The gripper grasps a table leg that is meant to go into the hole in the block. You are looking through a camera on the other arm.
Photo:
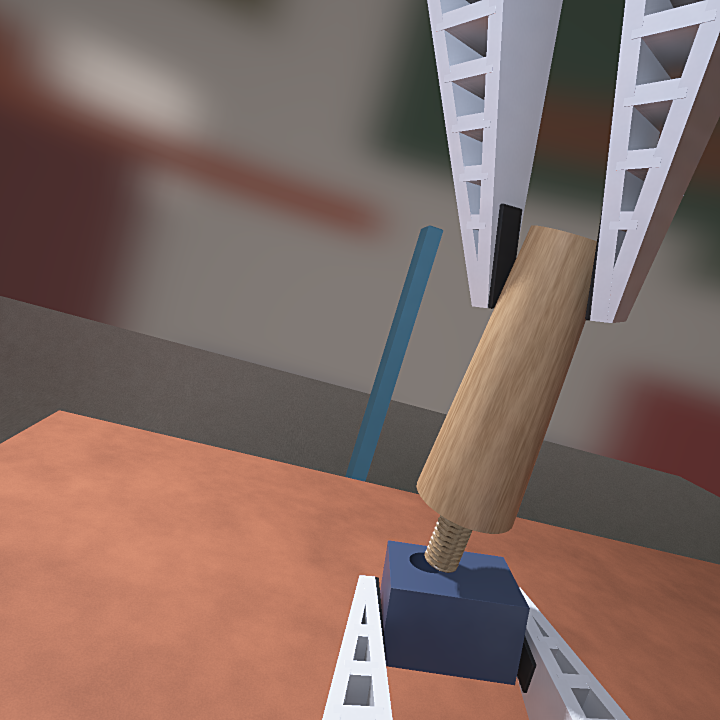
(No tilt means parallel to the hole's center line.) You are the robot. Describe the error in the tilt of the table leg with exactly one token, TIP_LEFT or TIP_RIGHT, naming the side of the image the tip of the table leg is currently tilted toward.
TIP_LEFT

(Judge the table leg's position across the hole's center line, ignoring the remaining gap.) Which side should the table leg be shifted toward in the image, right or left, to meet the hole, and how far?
Left, 3.3 mm

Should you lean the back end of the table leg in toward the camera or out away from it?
away

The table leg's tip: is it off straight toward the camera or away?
Away, by 6°.

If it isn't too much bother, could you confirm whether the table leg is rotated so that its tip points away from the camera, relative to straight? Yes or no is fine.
Yes
